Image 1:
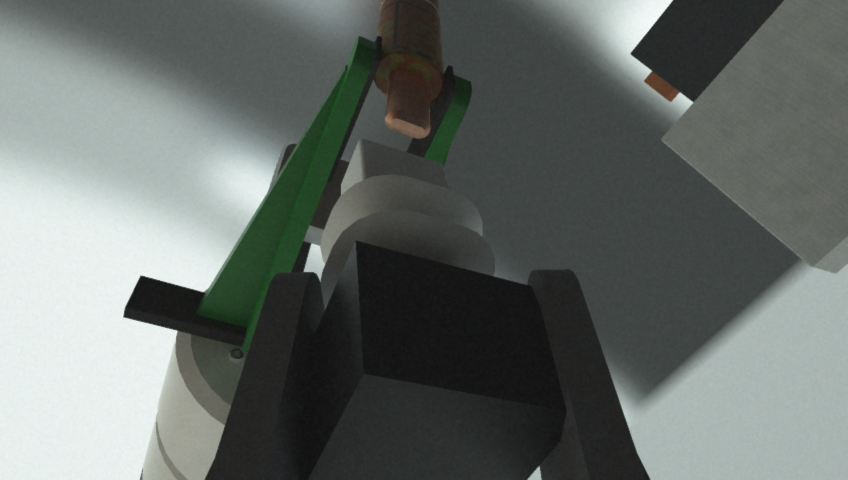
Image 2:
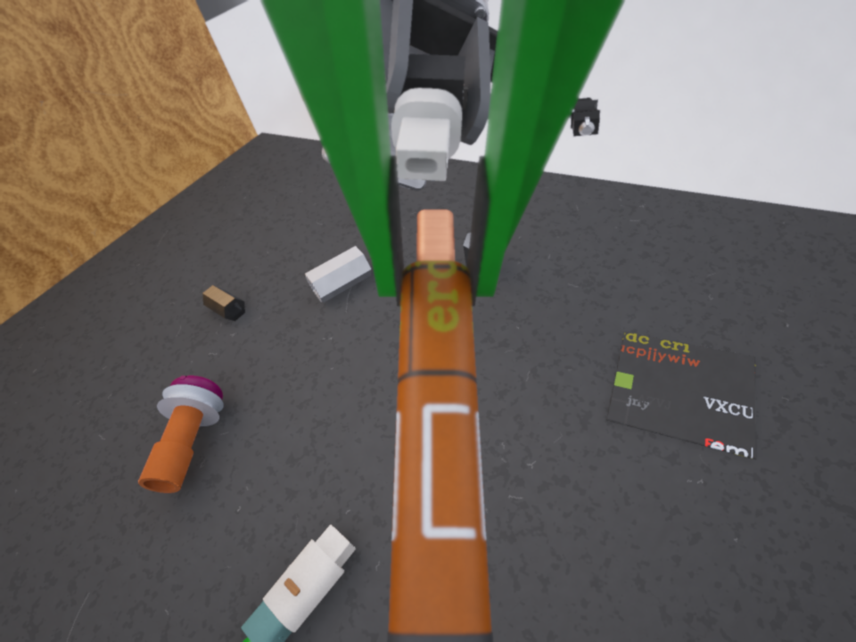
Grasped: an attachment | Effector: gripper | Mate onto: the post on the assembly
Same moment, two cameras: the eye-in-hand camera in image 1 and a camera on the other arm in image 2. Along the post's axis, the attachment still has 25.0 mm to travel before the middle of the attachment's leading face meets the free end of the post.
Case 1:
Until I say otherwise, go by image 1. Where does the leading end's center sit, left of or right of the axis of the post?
left

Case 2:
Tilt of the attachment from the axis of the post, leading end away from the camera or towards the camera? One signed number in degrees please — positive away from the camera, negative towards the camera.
5.0

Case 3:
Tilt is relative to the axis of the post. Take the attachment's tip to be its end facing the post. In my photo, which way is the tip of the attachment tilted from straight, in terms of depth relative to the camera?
Away from the camera

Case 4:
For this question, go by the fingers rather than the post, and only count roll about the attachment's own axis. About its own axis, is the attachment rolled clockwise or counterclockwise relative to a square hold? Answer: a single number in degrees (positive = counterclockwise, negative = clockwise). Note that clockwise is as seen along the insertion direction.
-23.8

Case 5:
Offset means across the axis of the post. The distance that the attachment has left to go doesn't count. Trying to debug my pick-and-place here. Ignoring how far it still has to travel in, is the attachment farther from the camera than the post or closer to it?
Closer

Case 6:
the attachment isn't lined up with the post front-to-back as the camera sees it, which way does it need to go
back, away from the camera

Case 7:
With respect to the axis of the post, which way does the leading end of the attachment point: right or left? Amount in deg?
left, 6.4 deg

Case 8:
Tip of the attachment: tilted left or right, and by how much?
Left by 6.4°
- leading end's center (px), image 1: (391, 175)
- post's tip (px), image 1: (407, 127)
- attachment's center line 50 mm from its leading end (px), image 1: (425, 384)
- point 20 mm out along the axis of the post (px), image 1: (406, 180)
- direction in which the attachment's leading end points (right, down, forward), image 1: [-0.12, -0.60, 0.79]
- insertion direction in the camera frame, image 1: [-0.01, -0.67, 0.75]
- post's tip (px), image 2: (435, 213)
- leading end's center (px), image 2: (421, 165)
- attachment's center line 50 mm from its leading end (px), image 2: (431, 94)
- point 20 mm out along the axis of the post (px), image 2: (434, 167)
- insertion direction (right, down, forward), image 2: [0.00, 0.85, -0.52]
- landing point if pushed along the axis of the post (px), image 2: (420, 221)
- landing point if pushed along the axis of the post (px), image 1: (395, 108)

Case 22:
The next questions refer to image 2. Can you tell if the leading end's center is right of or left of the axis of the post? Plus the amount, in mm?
left, 4 mm

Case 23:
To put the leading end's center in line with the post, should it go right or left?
right
